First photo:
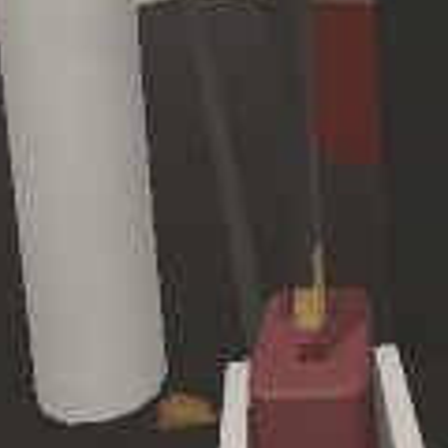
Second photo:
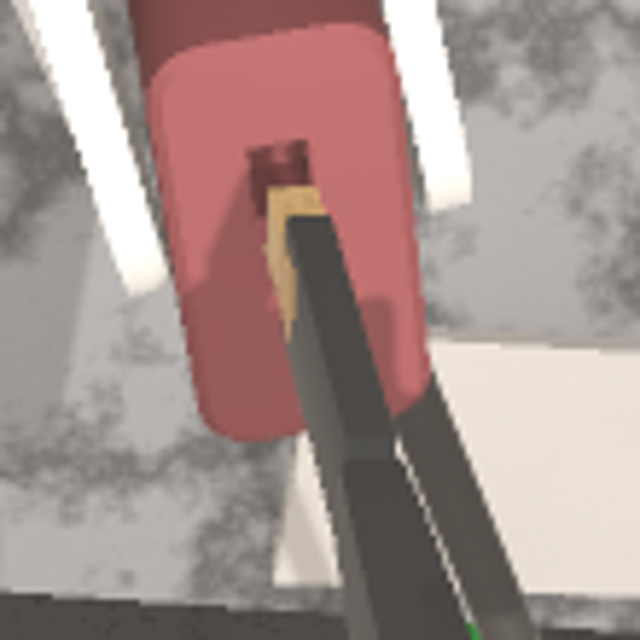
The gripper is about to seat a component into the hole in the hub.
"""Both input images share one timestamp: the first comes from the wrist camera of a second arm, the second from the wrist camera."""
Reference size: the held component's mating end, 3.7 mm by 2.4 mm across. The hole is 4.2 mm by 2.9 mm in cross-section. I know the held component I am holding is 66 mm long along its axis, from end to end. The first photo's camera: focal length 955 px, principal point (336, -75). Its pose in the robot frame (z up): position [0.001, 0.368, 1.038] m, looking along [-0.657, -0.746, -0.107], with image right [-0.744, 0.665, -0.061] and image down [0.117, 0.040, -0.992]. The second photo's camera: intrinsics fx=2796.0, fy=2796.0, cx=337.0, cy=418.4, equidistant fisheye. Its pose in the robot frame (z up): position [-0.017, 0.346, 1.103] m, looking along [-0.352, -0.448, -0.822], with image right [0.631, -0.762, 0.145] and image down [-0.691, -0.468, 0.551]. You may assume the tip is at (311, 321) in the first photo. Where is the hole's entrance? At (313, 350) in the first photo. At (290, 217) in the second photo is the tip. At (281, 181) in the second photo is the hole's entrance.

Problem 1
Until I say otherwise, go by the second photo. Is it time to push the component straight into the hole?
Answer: Not yet. Roll the component 9.0° counterclockwise, as seen from its rear end. Then push it straight in.
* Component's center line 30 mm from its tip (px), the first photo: (292, 49)
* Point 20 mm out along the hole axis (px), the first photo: (302, 170)
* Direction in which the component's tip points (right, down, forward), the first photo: [0.07, 1.00, 0.05]
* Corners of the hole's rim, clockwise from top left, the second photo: (248, 152), (305, 142), (314, 210), (258, 220)
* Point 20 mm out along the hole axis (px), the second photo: (342, 418)
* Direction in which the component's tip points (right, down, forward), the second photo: [-0.16, -0.60, 0.79]
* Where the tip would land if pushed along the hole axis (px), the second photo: (281, 181)
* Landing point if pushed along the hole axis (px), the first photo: (313, 350)
